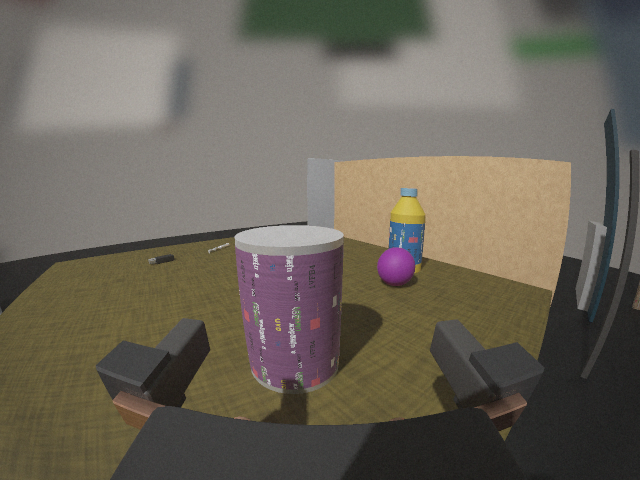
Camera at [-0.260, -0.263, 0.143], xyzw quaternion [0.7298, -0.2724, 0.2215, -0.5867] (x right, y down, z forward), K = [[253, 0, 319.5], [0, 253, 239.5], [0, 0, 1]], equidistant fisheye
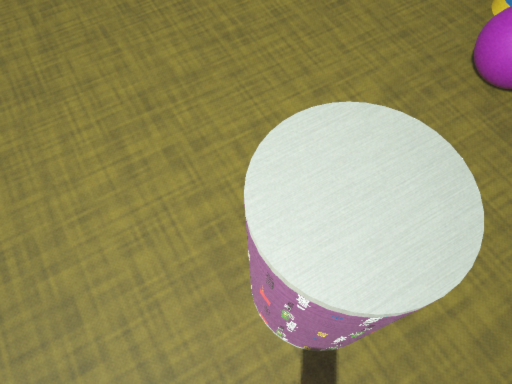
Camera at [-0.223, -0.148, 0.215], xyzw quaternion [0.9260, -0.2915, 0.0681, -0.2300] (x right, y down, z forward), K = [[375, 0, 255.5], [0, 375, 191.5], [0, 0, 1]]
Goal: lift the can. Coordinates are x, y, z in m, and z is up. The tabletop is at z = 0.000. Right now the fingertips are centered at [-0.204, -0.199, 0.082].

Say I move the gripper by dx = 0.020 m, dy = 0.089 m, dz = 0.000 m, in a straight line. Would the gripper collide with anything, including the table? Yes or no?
Yes
